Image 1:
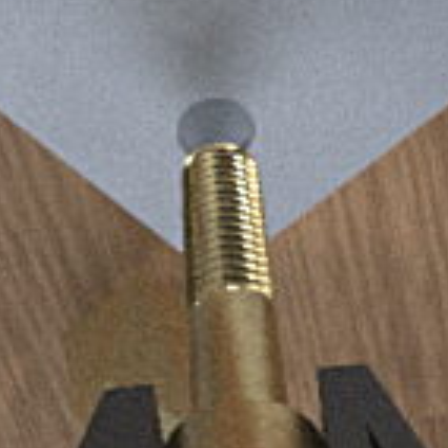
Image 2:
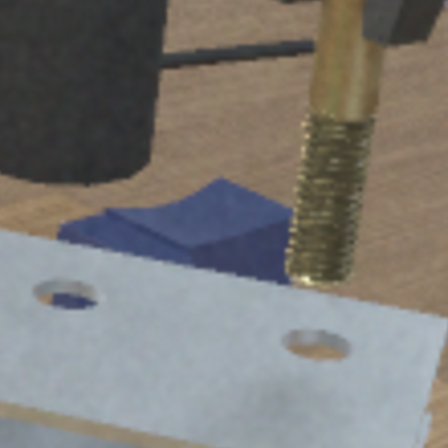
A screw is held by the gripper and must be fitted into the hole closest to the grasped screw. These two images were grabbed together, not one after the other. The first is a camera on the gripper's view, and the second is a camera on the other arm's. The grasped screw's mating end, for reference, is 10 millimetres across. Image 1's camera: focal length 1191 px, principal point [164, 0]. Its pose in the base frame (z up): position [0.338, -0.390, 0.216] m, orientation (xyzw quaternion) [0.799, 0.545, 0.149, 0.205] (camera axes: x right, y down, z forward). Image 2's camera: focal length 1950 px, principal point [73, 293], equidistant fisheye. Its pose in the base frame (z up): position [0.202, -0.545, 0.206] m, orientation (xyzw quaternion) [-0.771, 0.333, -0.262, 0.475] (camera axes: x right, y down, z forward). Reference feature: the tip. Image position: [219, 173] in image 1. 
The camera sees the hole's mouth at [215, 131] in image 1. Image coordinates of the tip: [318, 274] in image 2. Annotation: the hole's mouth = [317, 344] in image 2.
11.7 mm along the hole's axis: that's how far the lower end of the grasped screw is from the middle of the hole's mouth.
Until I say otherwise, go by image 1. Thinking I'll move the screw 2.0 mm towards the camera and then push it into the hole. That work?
No. That move goes the wrong way. Move the screw 2.0 mm away from the camera. Then push it straight in.
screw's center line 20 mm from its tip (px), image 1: [229, 285]
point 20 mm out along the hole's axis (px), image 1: [224, 229]
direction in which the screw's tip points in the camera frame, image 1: [-0.01, -0.49, 0.87]
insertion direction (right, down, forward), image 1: [-0.01, -0.49, 0.87]
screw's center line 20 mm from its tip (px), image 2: [337, 144]
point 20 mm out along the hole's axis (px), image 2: [336, 219]
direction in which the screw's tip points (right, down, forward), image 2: [-0.08, 0.91, 0.41]
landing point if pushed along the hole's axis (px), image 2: [307, 347]
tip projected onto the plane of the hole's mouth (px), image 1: [214, 119]
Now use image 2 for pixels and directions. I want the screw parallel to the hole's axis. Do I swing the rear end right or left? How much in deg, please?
0°
